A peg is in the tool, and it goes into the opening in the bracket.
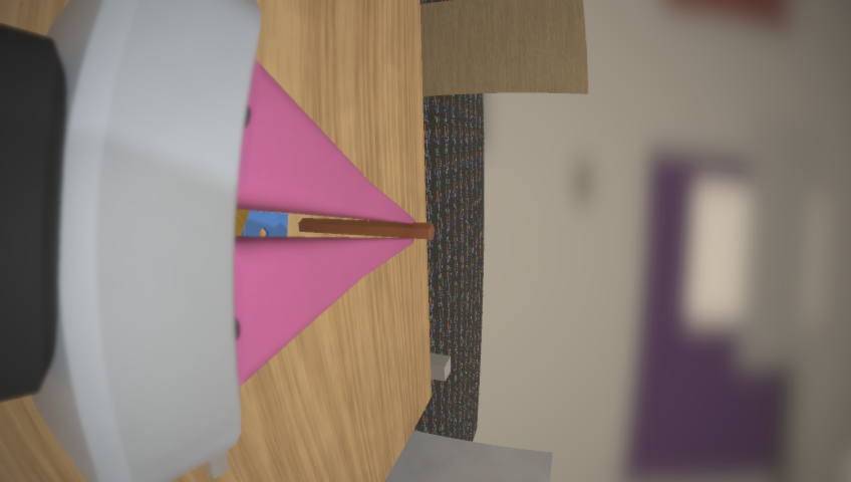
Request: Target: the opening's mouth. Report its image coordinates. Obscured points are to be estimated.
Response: [264, 235]

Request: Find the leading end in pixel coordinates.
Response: [302, 225]

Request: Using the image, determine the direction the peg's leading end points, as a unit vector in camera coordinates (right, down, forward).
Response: [-0.95, -0.06, 0.31]

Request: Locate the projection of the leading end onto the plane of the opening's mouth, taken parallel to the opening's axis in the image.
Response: [274, 224]

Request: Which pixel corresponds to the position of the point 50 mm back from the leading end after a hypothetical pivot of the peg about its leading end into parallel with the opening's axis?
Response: [383, 229]

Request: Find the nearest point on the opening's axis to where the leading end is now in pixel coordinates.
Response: [292, 237]

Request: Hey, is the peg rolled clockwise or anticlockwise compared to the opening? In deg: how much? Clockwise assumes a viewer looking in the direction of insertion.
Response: 0°

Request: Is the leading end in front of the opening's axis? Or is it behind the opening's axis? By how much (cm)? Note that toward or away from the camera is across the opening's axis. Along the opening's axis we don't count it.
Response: Behind, 0.81 cm
